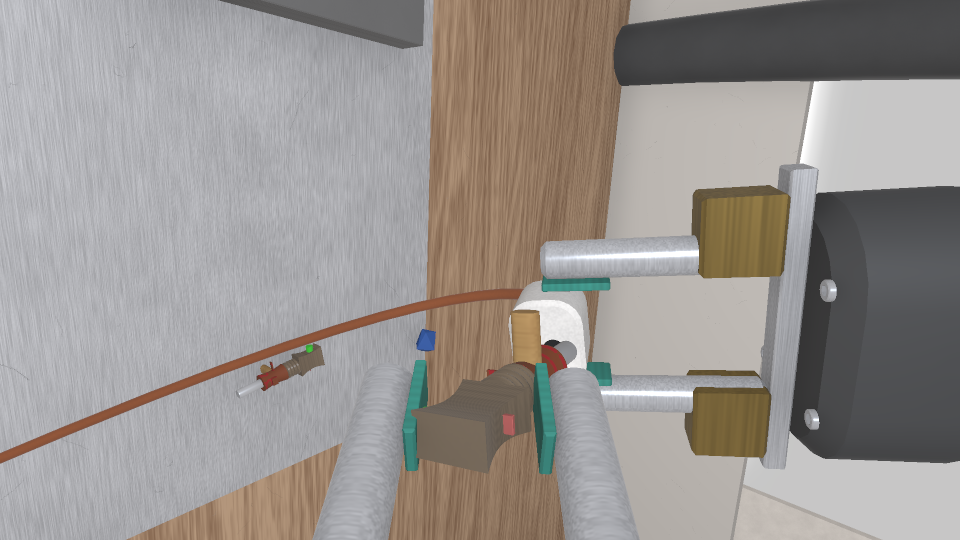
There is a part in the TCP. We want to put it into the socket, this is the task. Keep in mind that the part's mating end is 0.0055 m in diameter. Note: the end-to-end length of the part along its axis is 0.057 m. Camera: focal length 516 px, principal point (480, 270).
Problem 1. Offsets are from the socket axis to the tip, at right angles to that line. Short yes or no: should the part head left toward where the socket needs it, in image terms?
Yes

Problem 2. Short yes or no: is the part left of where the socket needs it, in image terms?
No

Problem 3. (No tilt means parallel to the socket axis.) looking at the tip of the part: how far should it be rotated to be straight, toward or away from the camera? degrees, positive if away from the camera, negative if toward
-8.2°

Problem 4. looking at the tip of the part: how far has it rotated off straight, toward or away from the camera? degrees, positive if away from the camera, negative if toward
+8.2°

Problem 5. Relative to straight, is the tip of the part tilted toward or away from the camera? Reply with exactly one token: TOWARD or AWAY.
AWAY

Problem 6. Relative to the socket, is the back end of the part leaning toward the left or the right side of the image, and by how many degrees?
Toward the left side, 16.1 degrees

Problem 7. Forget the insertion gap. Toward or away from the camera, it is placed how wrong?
Too much toward the camera

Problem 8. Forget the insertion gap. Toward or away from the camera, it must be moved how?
Away from the camera

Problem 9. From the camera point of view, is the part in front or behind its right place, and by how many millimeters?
In front, 2.5 mm
